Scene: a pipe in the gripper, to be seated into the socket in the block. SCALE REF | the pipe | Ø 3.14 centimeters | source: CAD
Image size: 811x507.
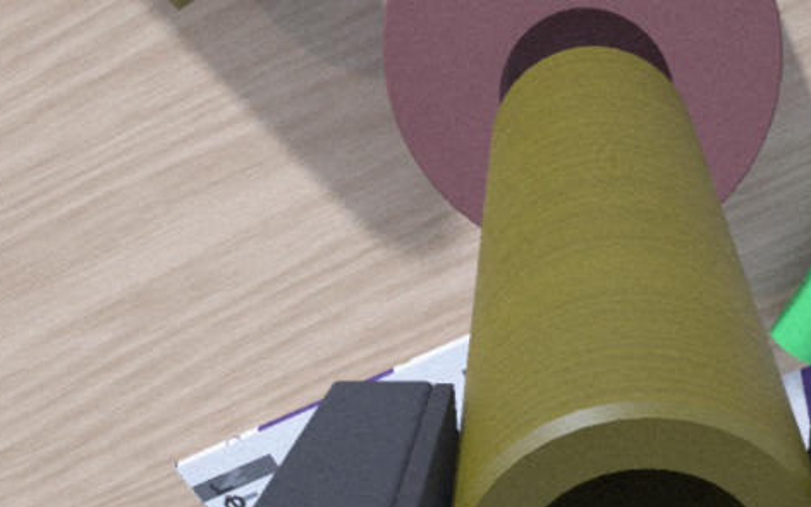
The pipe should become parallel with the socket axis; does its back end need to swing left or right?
Left
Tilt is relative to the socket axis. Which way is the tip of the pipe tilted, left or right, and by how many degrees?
Left, 4 degrees
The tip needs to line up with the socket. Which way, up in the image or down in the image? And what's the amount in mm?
Down, 1.6 mm
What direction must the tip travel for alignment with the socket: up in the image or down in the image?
Down
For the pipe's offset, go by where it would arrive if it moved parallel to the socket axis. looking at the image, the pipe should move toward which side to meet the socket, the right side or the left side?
the left side
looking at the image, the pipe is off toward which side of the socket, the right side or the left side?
the right side
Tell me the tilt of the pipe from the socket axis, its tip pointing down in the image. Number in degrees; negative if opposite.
-2
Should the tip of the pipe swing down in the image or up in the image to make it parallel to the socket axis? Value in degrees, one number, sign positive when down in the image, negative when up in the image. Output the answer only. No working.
2
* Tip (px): (593, 153)
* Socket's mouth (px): (586, 101)
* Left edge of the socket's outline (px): (499, 101)
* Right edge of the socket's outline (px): (674, 101)
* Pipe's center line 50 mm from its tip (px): (608, 287)
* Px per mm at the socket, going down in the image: 5.7
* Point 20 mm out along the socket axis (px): (582, 130)
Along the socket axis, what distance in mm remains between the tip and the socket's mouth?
Can't tell exactly from nearly end-on: roughly 23 to 47 mm. A look from the side would help.
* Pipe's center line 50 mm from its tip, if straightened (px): (581, 272)
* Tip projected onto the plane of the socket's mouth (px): (599, 92)
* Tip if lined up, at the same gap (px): (578, 163)
